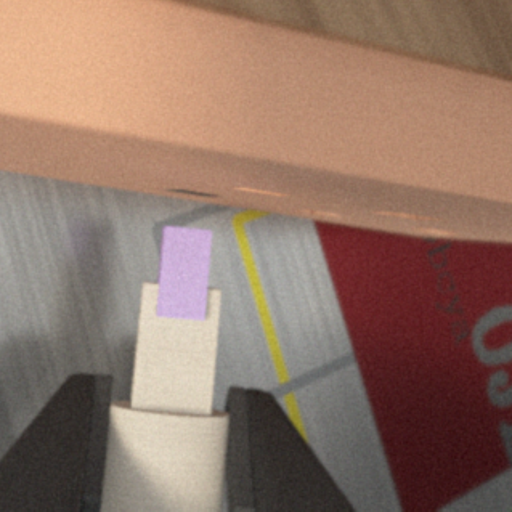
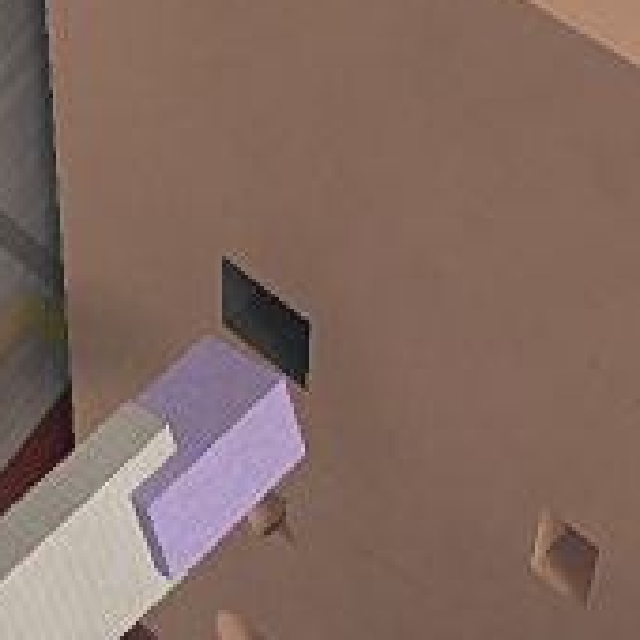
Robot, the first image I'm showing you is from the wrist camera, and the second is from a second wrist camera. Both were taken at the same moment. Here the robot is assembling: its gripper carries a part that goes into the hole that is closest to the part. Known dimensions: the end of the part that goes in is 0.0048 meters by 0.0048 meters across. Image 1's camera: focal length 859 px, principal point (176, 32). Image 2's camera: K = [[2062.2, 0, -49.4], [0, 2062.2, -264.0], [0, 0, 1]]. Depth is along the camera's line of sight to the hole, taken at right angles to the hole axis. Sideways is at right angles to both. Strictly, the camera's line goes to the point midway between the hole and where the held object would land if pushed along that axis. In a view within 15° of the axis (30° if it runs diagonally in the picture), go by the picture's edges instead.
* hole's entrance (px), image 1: (194, 193)
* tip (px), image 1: (186, 228)
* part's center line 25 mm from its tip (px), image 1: (163, 487)
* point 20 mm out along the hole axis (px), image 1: (169, 386)
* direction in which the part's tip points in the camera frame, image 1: [0.10, -0.97, 0.22]
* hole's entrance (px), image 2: (264, 323)
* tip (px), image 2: (258, 391)
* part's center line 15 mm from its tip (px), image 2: (22, 615)
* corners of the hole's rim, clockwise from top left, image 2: (222, 255), (310, 322), (306, 391), (222, 324)
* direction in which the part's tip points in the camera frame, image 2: [0.74, -0.49, 0.46]
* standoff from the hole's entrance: 4 mm
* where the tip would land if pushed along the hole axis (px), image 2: (313, 341)
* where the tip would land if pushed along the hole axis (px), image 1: (191, 190)

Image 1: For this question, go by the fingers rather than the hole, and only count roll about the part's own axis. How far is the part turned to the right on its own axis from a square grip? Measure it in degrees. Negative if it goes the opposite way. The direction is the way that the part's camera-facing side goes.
0

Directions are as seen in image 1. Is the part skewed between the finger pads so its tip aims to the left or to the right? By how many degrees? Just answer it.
0 deg

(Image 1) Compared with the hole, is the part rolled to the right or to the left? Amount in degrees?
left, 16 deg

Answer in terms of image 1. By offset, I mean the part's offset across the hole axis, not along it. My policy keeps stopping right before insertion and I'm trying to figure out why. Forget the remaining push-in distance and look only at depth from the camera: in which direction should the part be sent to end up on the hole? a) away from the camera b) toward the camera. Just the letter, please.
a

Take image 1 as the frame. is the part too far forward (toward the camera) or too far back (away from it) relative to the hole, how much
too far forward, 3 mm

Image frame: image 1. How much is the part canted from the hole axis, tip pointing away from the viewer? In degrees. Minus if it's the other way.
-1

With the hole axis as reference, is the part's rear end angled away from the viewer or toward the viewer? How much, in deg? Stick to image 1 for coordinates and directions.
away, 1 deg
